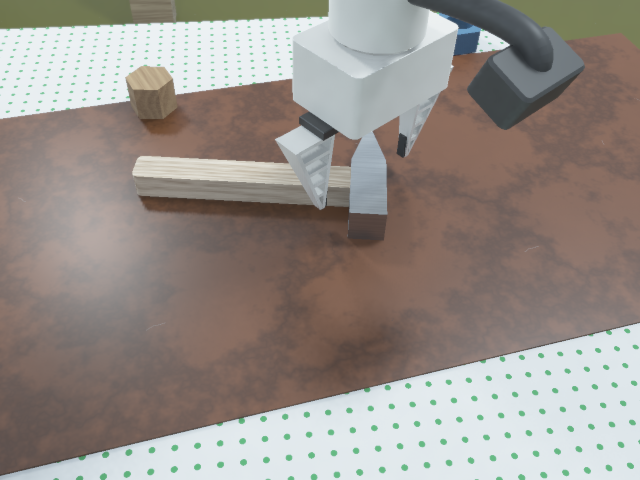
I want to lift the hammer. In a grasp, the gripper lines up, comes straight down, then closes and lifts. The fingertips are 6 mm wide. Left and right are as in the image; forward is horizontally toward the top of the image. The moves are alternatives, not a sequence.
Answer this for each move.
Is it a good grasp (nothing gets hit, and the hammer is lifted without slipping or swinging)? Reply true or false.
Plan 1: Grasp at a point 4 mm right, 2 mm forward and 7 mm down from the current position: true
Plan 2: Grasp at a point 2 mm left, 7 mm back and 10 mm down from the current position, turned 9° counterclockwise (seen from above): true
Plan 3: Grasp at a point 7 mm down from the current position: true
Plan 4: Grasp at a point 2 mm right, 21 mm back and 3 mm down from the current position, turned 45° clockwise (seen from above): true
